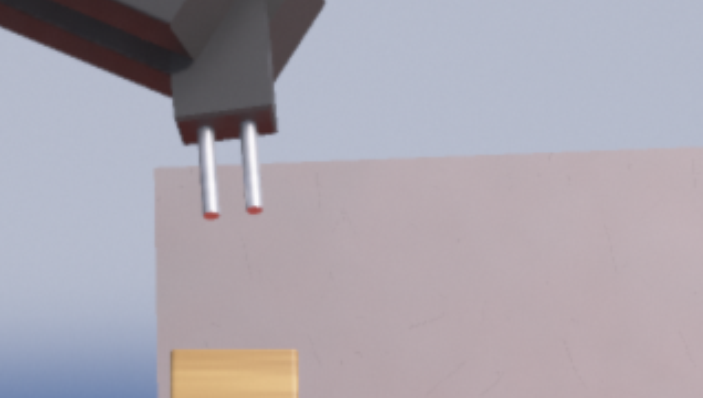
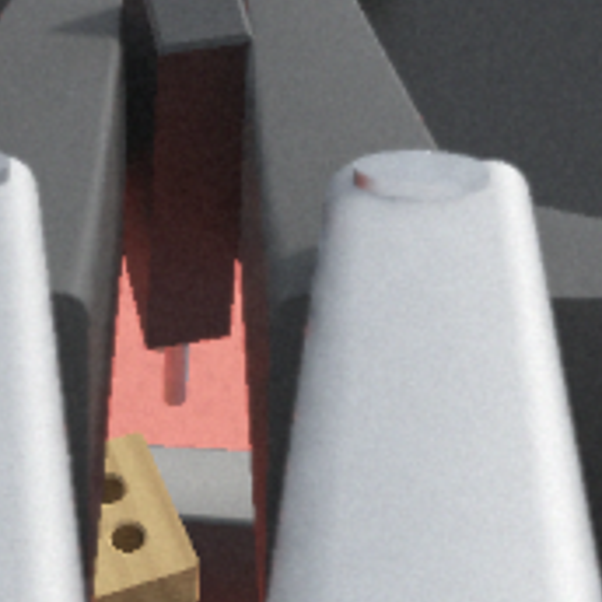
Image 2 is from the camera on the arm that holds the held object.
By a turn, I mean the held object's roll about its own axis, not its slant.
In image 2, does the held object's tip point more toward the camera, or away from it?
away
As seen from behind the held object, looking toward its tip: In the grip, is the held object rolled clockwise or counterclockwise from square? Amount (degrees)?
counterclockwise, 12 deg
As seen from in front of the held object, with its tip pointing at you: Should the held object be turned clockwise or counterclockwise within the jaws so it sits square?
counterclockwise
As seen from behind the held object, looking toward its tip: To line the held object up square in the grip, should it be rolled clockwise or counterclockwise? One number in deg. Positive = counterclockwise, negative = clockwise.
-12
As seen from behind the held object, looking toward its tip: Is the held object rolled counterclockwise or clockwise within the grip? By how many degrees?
counterclockwise, 12 deg
